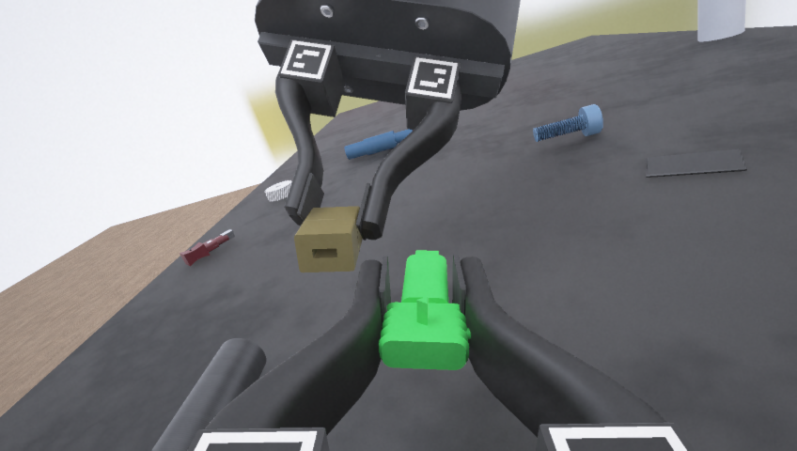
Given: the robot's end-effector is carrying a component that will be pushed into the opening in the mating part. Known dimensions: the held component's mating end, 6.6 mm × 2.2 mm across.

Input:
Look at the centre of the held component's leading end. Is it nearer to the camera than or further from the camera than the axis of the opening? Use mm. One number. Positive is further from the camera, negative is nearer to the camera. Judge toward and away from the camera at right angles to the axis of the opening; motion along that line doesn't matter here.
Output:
-6
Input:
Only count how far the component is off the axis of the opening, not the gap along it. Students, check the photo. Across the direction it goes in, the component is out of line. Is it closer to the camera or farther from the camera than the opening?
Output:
Closer
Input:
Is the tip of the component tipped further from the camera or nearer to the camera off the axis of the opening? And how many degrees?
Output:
nearer, 2°
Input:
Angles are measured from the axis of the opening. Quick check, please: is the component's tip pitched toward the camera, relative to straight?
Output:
Yes
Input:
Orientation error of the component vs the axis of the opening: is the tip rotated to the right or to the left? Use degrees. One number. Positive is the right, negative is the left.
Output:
3
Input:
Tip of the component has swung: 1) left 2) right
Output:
2
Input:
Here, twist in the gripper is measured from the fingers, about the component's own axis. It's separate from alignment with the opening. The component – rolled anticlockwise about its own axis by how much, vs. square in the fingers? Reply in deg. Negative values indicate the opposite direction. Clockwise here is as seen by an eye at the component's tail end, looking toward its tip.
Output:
-1
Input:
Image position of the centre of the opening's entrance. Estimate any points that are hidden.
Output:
[324, 253]
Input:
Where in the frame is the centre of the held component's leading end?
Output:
[427, 253]
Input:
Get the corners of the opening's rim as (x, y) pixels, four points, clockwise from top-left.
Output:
[311, 249], [336, 248], [337, 257], [313, 258]
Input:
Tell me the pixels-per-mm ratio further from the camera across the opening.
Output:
2.9
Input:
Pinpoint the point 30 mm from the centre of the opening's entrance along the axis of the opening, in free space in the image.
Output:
[299, 311]
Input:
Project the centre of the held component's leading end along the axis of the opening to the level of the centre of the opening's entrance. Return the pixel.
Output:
[426, 251]
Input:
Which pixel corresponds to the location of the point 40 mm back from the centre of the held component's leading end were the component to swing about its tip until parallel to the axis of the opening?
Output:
[435, 343]
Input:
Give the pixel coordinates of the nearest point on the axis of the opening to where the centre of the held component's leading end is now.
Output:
[323, 256]
